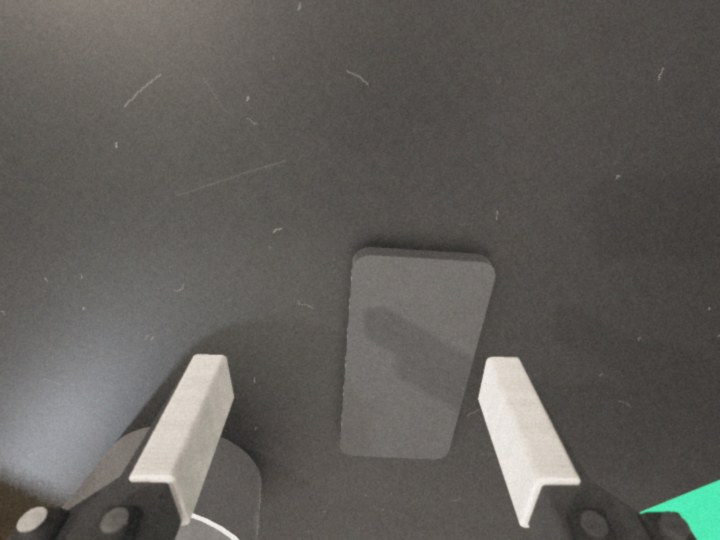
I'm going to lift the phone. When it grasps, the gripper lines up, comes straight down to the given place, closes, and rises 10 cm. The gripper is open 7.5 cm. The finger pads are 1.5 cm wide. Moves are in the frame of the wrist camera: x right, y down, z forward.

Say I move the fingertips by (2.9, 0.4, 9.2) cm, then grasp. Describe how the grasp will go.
It's held firmly, and lifts cleanly.
